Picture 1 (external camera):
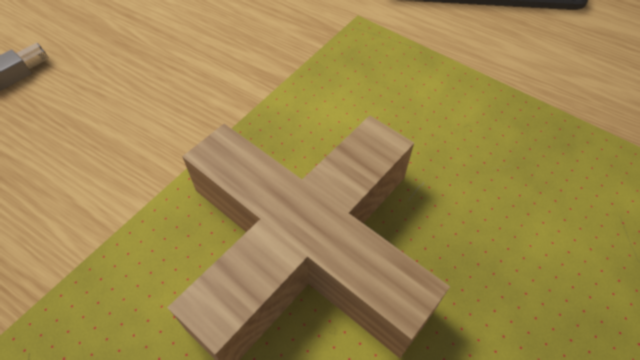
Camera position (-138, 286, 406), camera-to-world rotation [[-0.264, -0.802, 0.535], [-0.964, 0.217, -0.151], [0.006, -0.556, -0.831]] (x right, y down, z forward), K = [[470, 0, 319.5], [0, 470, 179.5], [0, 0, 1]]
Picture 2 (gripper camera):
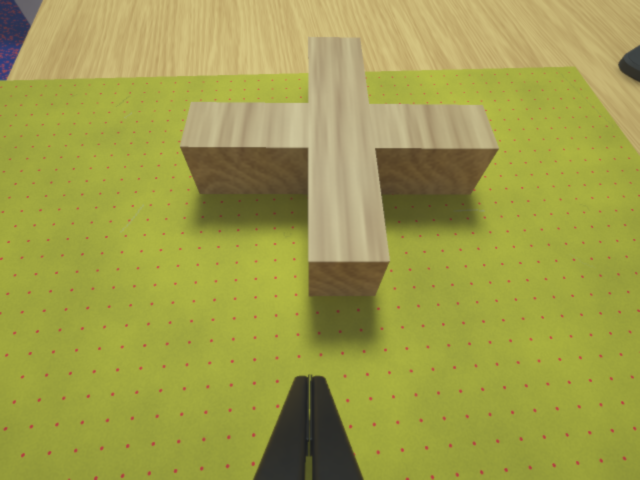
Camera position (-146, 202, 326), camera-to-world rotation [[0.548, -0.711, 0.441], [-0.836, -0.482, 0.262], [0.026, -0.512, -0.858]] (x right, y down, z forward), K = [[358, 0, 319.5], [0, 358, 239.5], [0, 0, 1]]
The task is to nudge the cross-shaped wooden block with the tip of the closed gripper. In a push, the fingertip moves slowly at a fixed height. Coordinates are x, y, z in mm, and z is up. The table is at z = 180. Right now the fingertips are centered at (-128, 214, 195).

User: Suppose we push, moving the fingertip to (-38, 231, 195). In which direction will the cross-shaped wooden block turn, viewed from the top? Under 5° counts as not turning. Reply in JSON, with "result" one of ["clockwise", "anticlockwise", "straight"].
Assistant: {"result": "anticlockwise"}

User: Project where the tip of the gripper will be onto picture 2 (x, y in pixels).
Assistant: (388, 189)

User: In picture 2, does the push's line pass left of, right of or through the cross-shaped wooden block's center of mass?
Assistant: Right of it
